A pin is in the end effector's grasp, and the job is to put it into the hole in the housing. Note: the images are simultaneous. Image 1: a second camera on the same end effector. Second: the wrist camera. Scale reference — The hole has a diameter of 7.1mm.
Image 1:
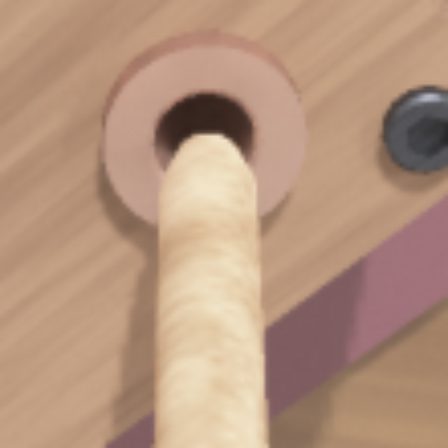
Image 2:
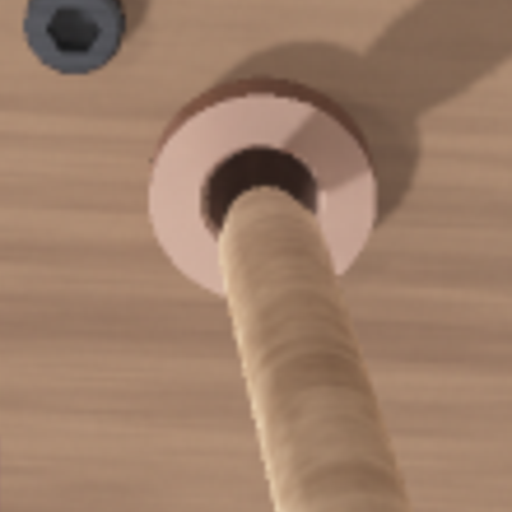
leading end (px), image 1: [207, 162]
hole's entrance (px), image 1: [204, 143]
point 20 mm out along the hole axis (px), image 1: [227, 280]
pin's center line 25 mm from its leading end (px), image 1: [210, 386]
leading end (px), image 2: [263, 220]
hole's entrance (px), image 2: [262, 202]
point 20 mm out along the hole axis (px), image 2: [260, 365]
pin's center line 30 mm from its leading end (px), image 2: [333, 472]
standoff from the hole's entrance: 2.7 mm
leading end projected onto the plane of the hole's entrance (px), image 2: [263, 200]
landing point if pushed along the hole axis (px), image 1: [204, 145]
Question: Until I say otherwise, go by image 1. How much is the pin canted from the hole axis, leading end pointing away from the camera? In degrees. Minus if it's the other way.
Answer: -5.7
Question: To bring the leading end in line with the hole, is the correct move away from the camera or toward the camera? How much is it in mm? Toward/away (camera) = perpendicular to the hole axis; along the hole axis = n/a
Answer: toward, 0.1 mm
